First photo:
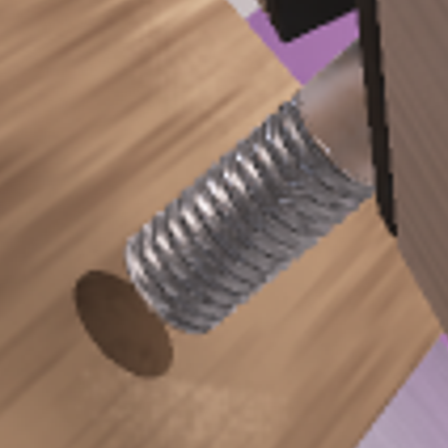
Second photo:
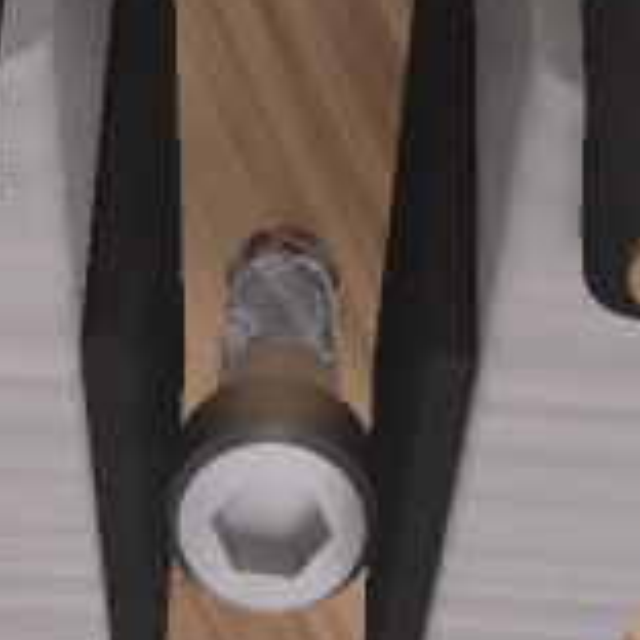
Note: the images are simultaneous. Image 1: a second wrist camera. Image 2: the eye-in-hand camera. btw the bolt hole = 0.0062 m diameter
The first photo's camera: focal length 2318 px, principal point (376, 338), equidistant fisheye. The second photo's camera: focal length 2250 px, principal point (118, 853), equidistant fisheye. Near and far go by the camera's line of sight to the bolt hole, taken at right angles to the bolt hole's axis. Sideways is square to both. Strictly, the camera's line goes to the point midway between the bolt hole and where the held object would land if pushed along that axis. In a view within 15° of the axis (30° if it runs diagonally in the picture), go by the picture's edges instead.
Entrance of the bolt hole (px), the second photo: (282, 279)
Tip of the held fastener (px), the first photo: (168, 286)
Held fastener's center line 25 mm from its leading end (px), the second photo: (271, 511)
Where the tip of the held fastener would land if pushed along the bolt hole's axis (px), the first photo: (124, 324)
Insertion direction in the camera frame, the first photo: [-0.70, 0.55, 0.46]
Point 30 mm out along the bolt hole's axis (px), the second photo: (268, 532)
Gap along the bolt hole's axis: 3 mm
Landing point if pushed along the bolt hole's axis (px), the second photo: (282, 279)
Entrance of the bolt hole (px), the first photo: (124, 324)
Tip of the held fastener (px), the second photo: (281, 301)
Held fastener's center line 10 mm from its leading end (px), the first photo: (312, 162)
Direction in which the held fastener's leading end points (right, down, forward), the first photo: [-0.69, 0.55, 0.46]
